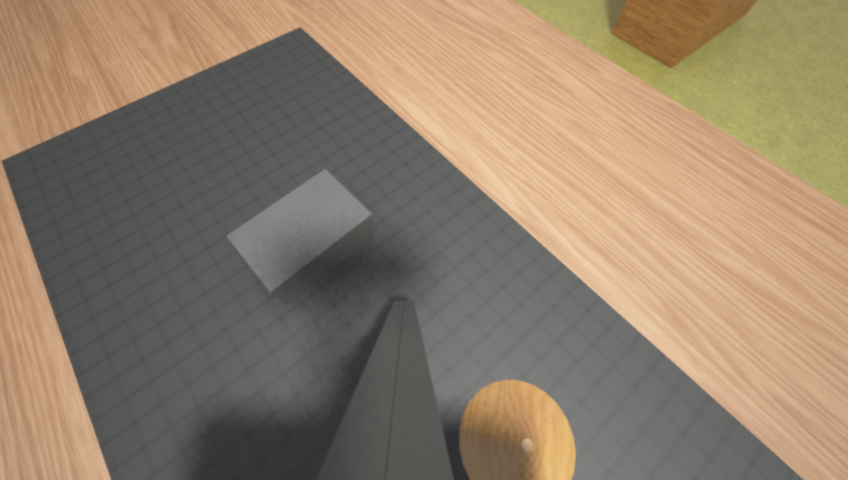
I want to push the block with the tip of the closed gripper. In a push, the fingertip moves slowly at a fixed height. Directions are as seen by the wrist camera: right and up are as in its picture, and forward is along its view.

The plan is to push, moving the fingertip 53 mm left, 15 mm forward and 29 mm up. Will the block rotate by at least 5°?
Yes.
